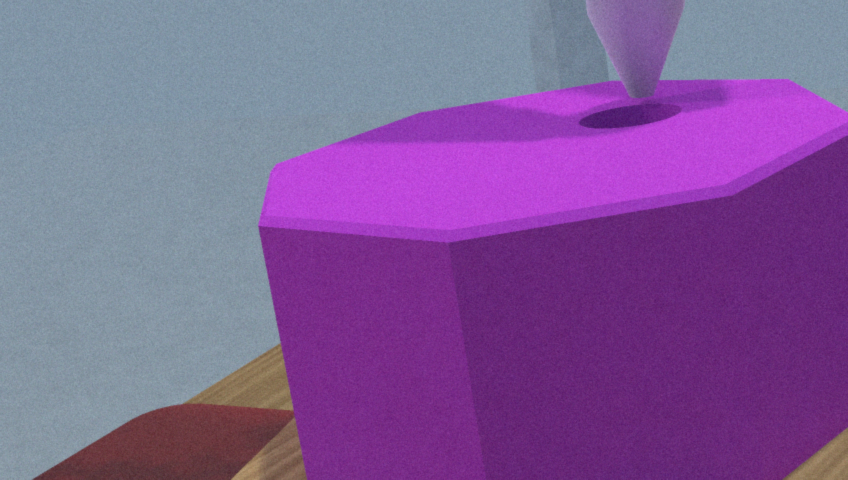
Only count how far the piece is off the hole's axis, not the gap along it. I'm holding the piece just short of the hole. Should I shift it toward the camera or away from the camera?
I should shift it toward the camera.

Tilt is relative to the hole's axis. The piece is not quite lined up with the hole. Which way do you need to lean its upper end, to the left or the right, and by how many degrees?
To the left, 3°

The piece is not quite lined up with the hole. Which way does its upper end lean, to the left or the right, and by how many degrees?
To the right, 3°

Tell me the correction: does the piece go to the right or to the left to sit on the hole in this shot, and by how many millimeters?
To the left, 2.0 millimeters

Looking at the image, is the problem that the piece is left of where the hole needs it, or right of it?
It's right of it.

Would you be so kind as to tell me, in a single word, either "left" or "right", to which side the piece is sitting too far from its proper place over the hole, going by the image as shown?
right
